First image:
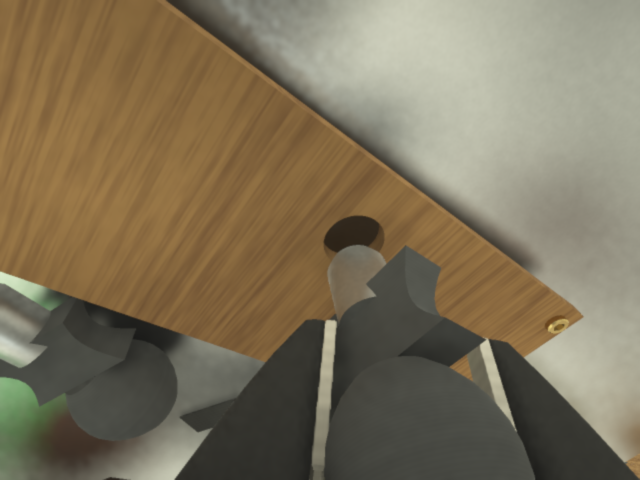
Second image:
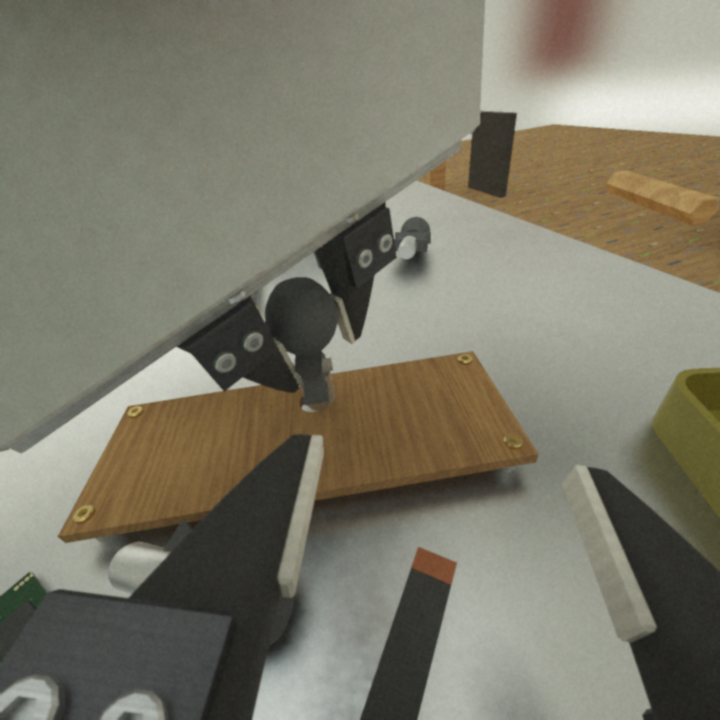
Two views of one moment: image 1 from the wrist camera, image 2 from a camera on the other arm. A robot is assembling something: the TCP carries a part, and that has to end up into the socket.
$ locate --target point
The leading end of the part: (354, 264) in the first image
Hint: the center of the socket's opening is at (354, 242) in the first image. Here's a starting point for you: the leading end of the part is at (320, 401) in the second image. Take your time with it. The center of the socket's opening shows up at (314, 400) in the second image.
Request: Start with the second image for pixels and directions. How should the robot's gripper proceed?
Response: Move the part 1.9 mm left and 3.5 mm farther from the camera. Then slide it straight in.
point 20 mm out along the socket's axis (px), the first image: (381, 320)
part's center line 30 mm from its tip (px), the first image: (404, 413)
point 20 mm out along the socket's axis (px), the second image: (304, 359)
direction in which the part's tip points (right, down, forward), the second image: [0.09, 0.79, 0.61]
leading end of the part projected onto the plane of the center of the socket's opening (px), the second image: (321, 405)
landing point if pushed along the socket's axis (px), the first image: (352, 258)
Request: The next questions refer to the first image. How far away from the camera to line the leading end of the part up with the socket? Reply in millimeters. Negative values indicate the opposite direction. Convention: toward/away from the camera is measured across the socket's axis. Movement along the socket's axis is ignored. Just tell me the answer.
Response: -3.8
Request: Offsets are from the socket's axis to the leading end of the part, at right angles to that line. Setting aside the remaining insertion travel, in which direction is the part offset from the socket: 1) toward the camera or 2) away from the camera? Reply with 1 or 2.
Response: 2
